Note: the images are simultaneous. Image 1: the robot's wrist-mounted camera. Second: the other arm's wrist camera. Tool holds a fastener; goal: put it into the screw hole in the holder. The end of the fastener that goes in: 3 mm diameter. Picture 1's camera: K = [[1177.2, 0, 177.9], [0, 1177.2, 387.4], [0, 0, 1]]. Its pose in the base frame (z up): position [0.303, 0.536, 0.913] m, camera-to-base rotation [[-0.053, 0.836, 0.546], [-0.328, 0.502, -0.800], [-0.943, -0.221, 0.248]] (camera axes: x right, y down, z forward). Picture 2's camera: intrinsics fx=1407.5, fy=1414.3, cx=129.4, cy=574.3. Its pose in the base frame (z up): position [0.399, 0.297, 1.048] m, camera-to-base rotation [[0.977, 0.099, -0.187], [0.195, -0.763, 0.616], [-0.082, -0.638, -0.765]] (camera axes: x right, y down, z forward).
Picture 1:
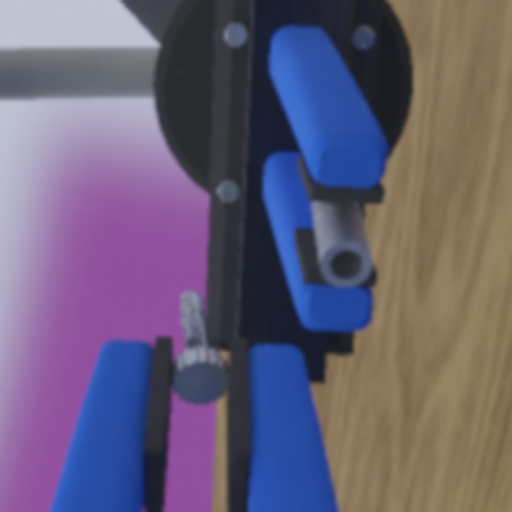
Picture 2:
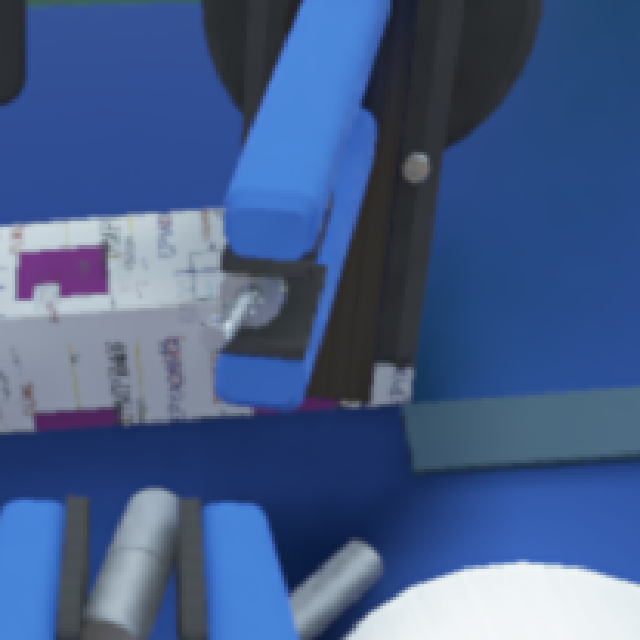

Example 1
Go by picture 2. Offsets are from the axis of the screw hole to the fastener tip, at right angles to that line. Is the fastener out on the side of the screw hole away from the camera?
No
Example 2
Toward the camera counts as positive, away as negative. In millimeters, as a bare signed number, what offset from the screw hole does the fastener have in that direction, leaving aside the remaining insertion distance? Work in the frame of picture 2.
21
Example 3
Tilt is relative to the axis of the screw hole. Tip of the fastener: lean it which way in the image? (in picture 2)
Right
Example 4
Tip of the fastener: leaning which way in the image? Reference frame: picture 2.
Left
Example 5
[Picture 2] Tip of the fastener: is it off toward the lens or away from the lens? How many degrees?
Toward the lens, 3°
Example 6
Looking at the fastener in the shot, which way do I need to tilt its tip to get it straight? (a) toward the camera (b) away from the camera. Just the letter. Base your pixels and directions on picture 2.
b
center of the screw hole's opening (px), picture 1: [346, 264]
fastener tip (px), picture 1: [191, 299]
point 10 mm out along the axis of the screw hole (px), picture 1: [353, 301]
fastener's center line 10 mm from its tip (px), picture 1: [196, 344]
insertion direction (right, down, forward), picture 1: [0.03, -0.54, 0.84]
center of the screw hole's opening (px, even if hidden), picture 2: [157, 516]
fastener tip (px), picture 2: [212, 337]
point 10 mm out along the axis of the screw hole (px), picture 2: [174, 472]
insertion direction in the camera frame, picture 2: [-0.21, 0.54, -0.81]
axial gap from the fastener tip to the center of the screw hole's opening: 2 mm
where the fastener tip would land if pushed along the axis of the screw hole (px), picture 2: [208, 347]
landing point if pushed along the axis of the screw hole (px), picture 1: [191, 290]
